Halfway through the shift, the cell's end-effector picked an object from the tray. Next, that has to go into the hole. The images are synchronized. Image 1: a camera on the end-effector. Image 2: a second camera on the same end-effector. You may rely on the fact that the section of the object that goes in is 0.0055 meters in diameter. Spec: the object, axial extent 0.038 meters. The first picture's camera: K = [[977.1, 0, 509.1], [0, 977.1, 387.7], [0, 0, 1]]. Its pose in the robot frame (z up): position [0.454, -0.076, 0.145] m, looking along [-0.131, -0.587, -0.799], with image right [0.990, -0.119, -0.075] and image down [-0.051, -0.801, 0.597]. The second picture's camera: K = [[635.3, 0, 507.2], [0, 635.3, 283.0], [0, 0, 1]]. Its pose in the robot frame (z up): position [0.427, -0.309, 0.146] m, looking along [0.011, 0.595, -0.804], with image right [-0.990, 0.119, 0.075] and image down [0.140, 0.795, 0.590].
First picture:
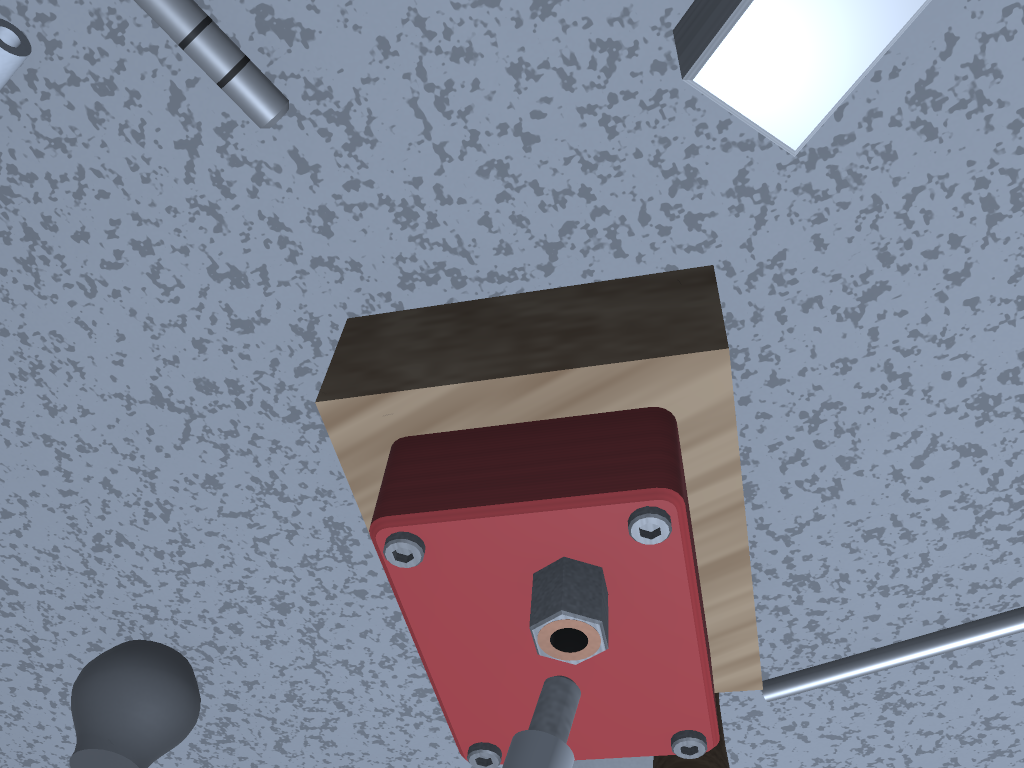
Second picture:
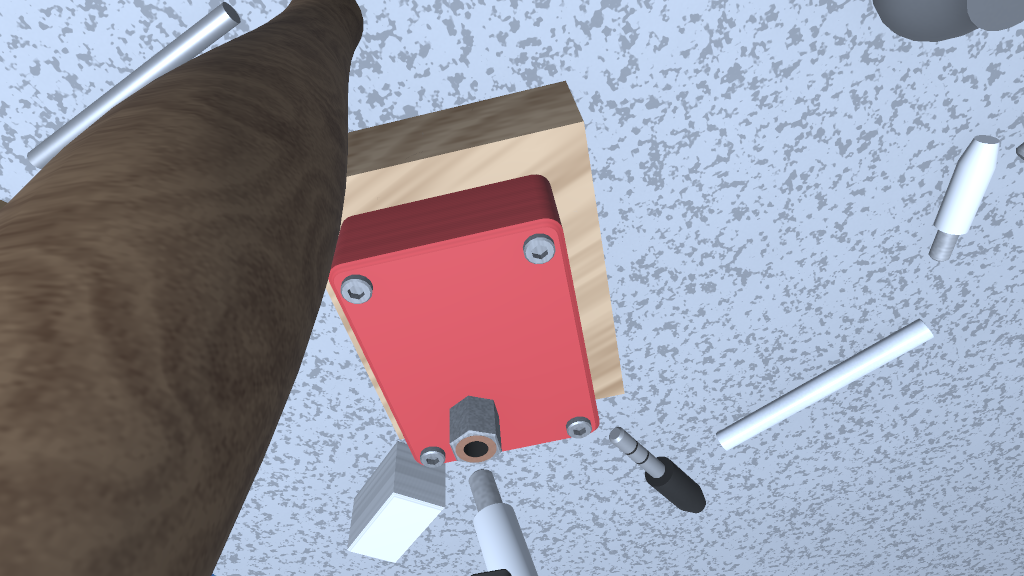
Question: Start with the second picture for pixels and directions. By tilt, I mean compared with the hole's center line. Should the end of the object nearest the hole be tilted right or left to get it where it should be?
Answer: right
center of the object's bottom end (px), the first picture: (563, 684)
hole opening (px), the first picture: (569, 640)
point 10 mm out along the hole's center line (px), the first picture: (567, 697)
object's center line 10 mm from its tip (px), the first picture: (544, 744)
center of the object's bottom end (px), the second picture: (479, 475)
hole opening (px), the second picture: (476, 449)
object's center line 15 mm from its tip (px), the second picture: (499, 533)
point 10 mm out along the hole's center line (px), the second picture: (477, 485)
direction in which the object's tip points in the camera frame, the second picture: [-0.30, -0.55, 0.78]
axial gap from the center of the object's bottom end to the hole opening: 0.76 cm
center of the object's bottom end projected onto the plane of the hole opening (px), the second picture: (478, 447)
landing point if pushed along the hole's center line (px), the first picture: (565, 641)
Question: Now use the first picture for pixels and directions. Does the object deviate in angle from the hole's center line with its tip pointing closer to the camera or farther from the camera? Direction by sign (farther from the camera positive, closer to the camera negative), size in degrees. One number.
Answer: -1
